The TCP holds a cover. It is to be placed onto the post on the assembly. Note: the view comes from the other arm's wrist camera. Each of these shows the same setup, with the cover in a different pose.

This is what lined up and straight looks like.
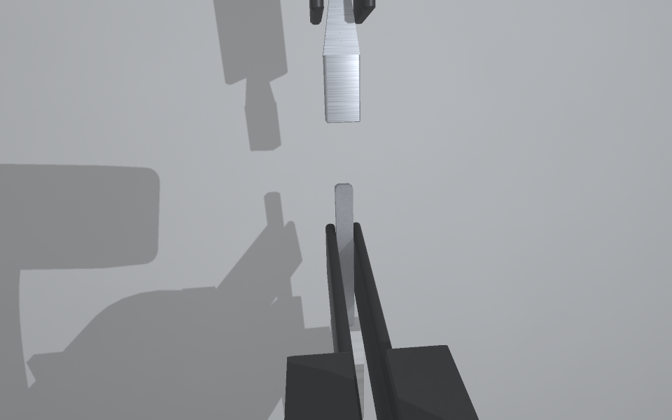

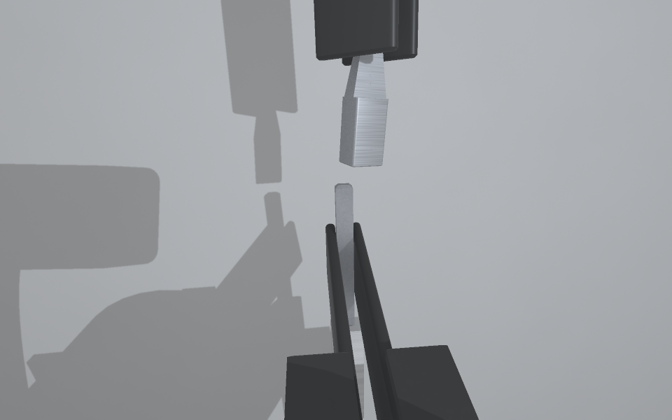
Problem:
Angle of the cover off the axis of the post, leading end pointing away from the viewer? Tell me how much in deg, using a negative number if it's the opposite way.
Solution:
-1
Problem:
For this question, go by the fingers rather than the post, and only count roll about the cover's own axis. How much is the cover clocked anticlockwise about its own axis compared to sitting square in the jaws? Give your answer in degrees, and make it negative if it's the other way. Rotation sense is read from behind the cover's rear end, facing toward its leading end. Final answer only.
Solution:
-32
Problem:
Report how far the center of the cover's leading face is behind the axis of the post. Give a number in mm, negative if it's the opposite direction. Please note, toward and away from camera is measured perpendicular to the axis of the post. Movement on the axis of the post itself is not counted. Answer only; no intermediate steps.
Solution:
-9.0
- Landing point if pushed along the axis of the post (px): (360, 191)

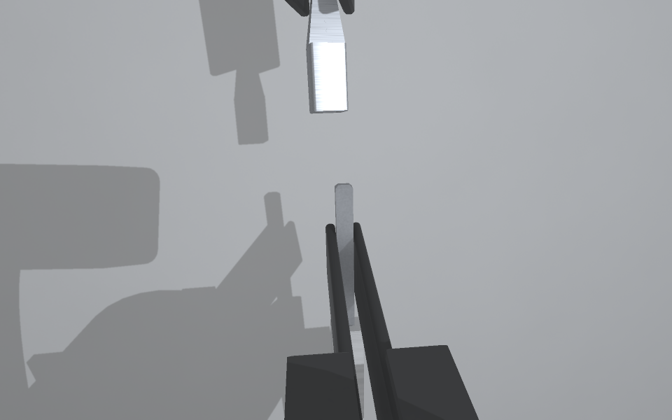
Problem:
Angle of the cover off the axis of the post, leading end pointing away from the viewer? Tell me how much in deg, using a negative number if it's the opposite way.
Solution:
-6
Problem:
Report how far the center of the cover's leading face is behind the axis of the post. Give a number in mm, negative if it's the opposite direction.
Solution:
-2.0
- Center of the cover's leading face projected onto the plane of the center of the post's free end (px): (330, 185)

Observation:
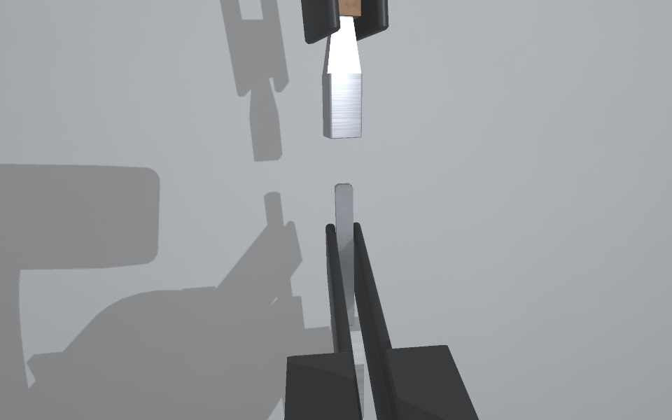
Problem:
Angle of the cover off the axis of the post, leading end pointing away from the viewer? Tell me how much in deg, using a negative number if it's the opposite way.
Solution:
-1
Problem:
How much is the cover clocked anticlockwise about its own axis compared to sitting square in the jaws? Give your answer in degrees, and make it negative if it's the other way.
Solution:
-4
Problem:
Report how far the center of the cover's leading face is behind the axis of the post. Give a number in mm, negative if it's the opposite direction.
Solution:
+1.2
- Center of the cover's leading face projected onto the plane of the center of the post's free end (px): (343, 183)

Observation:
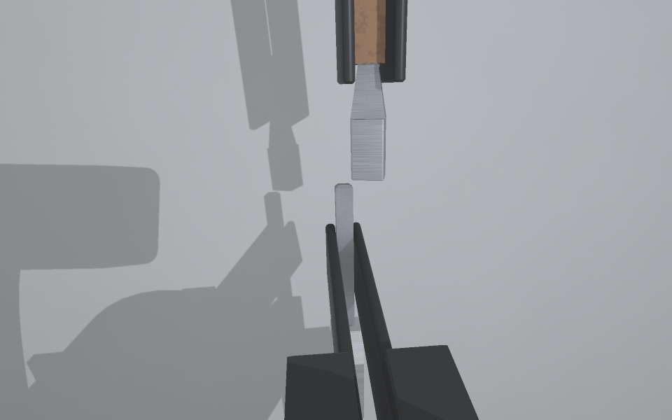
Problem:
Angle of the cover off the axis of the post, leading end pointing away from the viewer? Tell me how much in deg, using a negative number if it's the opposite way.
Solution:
+1
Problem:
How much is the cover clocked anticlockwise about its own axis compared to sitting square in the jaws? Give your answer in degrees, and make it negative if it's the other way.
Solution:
-15
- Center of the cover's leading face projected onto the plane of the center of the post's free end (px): (368, 183)
